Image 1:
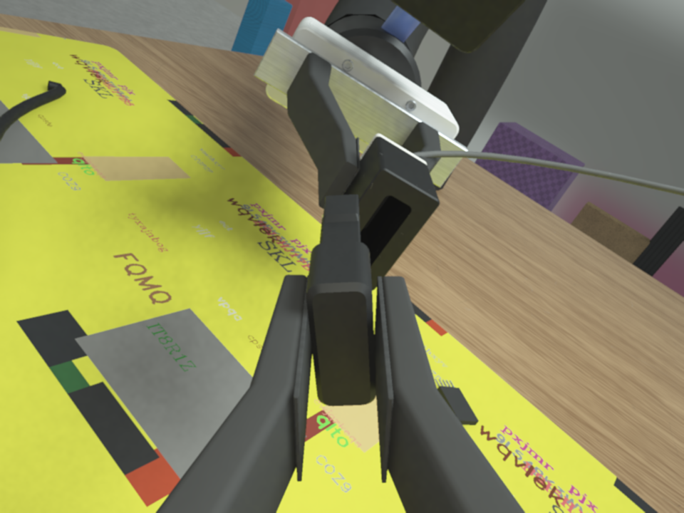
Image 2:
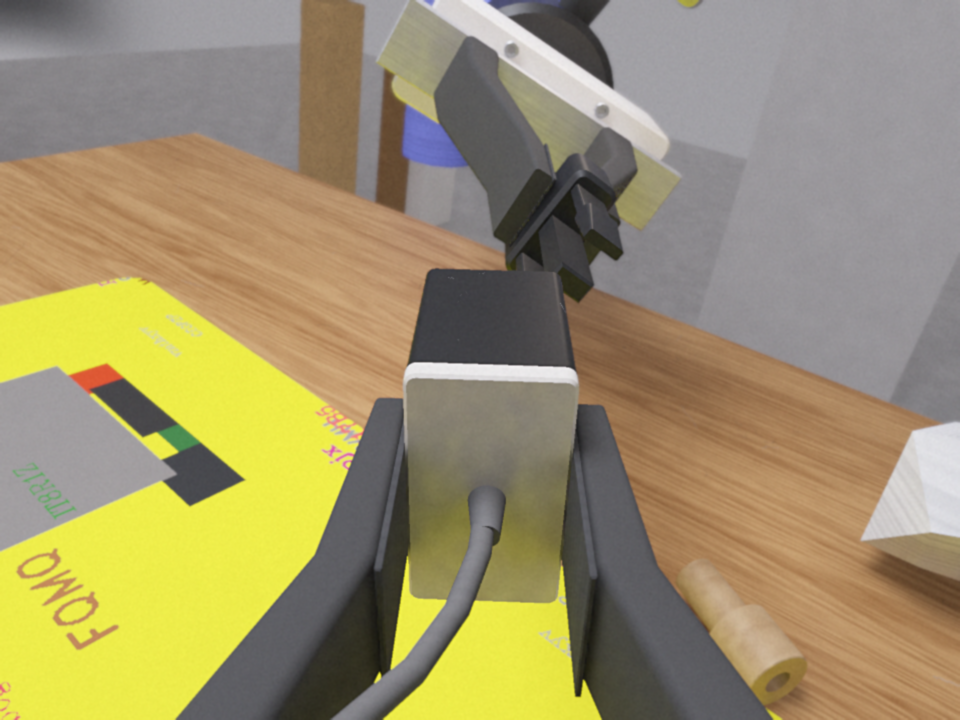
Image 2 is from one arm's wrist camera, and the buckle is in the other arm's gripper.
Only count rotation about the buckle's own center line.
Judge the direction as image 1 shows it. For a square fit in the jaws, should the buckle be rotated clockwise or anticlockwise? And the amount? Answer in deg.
Clockwise, 4°
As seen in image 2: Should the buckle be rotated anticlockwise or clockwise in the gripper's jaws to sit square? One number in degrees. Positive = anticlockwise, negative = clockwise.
4
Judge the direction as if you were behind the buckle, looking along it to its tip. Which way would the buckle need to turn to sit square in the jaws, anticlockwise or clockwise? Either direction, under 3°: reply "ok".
Clockwise
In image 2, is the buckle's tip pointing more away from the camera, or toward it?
Toward
